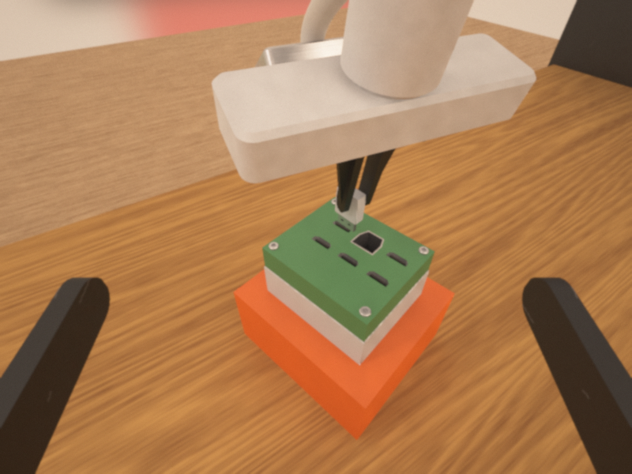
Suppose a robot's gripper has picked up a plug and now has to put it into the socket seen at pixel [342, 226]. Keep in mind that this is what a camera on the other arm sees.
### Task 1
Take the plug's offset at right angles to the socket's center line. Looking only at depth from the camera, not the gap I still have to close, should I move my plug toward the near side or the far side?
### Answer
Toward the far side.
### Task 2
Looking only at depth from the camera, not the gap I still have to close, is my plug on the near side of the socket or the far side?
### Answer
It's on the near side.
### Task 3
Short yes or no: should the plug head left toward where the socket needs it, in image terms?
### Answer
Yes
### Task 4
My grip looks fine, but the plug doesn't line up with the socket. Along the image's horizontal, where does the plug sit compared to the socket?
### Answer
To the right of it.
